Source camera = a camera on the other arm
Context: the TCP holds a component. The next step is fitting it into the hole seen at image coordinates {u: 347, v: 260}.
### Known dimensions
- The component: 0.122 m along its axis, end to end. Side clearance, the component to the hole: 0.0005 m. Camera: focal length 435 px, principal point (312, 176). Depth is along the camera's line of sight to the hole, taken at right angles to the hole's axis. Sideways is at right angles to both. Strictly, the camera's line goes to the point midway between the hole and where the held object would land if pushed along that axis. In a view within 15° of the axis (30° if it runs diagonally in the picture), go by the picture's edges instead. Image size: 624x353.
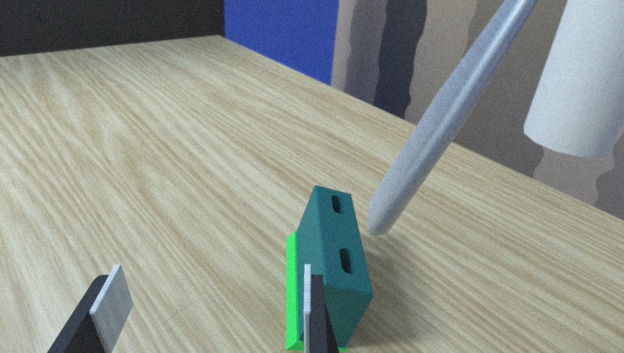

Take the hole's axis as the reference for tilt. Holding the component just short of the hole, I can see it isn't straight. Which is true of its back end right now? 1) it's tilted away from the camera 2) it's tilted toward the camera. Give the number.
2
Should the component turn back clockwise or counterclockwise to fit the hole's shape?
counterclockwise
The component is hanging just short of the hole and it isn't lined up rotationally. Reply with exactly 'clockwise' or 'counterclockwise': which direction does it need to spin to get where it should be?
counterclockwise
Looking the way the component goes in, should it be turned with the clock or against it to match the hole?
Against it
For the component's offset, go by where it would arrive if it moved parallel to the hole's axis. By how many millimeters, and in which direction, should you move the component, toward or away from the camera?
53.5 mm away from the camera
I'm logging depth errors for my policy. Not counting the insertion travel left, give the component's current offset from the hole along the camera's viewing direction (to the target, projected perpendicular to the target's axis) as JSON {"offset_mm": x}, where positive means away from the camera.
{"offset_mm": -53.5}
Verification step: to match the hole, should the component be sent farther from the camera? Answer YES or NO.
YES
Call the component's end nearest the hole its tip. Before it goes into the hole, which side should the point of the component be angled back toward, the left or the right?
It should be angled back toward the right.
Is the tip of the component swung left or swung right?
It's swung left.
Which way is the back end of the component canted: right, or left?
It's canted right.
